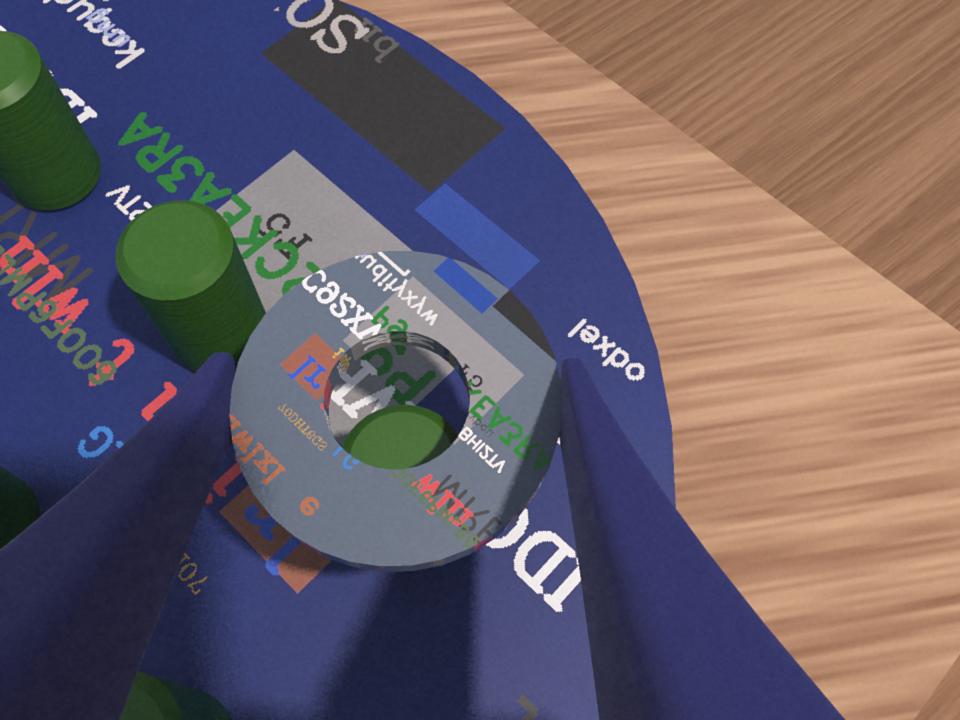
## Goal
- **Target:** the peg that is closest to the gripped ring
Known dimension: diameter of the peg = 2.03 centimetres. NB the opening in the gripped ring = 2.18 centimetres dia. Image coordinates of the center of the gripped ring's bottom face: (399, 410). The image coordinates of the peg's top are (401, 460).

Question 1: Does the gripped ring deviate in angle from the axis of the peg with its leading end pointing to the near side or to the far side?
Far side
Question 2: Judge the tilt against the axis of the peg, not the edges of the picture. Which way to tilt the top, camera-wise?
Away from the camera.
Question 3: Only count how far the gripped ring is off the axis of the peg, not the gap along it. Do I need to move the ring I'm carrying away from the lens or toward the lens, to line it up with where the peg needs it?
I need to move it toward the lens.
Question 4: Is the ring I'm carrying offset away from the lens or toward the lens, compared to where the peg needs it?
It's offset away from the lens.
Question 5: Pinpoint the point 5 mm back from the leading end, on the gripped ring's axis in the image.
(397, 399)
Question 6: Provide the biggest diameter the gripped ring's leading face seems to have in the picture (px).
320
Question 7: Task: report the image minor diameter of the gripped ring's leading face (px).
302
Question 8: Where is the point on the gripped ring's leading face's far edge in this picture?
(373, 269)
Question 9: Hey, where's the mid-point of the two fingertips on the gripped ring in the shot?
(398, 390)
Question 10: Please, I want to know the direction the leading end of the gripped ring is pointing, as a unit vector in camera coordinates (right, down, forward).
[-0.02, 0.36, 0.93]
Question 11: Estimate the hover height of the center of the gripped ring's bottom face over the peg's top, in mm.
5
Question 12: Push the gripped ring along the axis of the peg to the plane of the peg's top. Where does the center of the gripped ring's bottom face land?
(401, 420)
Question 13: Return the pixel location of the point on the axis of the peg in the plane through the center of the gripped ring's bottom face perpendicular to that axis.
(399, 451)
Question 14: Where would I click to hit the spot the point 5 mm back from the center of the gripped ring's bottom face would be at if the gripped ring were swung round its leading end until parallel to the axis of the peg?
(397, 398)
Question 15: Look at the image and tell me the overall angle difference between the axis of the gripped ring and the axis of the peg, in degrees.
3
